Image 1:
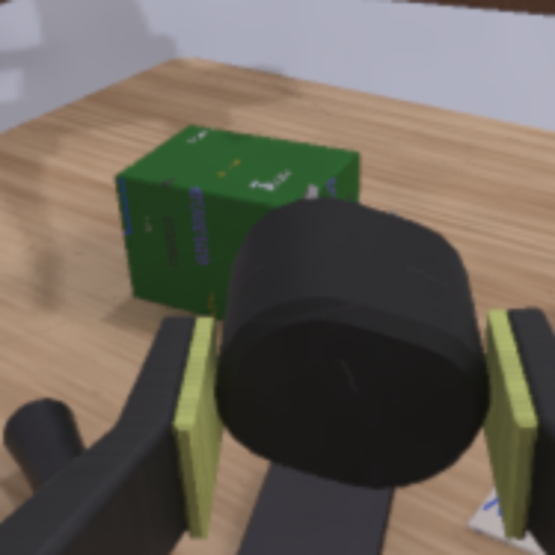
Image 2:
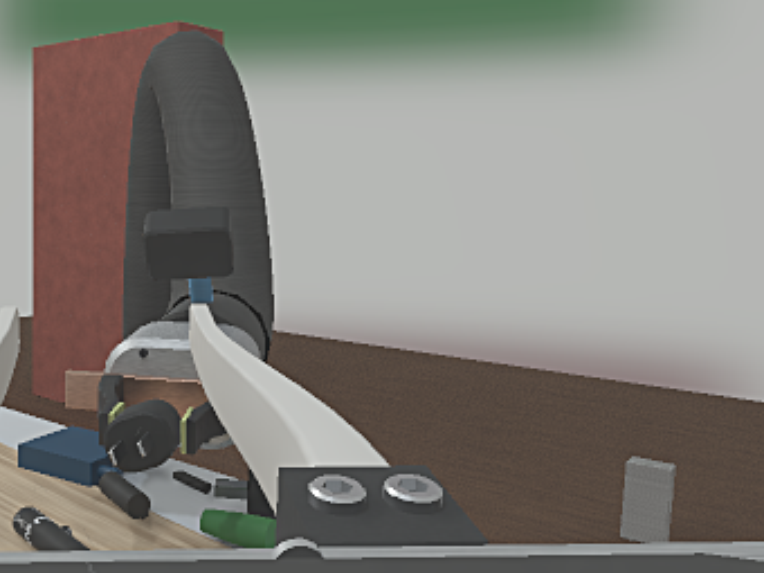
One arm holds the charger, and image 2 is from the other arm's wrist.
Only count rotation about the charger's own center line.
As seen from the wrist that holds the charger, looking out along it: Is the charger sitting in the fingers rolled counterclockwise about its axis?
No
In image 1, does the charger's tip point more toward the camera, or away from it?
Away
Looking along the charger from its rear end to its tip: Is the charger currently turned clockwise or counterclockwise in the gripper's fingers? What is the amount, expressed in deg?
22 deg clockwise
